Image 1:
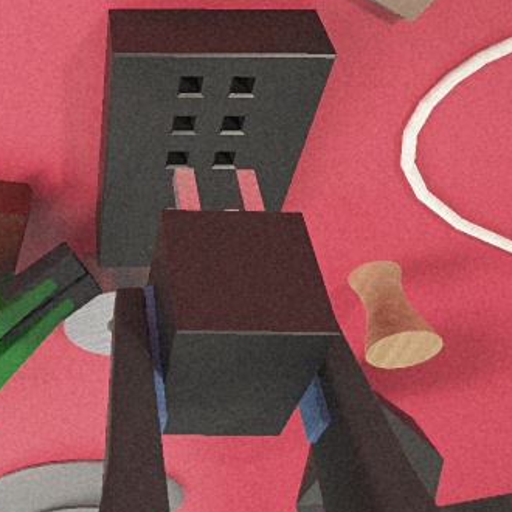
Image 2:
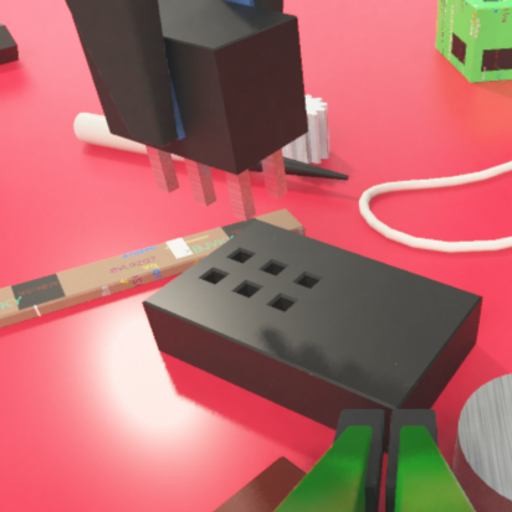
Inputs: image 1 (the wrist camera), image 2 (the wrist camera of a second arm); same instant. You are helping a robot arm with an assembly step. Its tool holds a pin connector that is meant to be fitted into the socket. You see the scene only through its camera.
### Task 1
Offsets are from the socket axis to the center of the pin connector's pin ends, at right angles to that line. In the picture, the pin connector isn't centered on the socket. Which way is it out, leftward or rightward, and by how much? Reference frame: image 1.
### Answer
Leftward, 5.6 mm
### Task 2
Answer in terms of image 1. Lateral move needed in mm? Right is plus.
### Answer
5.6 mm
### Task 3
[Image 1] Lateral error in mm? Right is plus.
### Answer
-5.6 mm
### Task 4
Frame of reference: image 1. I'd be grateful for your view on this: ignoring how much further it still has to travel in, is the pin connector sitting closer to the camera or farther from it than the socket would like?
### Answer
closer
